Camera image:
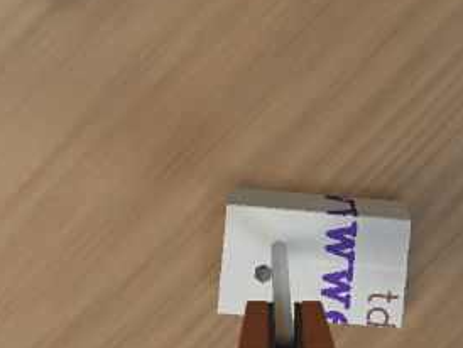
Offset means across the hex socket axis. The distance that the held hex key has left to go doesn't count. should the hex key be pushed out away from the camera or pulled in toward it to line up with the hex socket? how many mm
pushed out away from the camera, 7.1 mm
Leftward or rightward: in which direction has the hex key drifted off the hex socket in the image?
Rightward
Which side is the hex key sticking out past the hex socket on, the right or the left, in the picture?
right
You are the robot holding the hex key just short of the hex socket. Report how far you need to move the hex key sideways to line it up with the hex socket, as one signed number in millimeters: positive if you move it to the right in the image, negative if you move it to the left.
-4.4 mm
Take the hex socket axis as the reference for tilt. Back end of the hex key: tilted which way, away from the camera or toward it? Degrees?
Toward the camera, 3°
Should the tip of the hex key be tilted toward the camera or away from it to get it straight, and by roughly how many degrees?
Toward the camera, 3°
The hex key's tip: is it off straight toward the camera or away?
Away, by 3°.
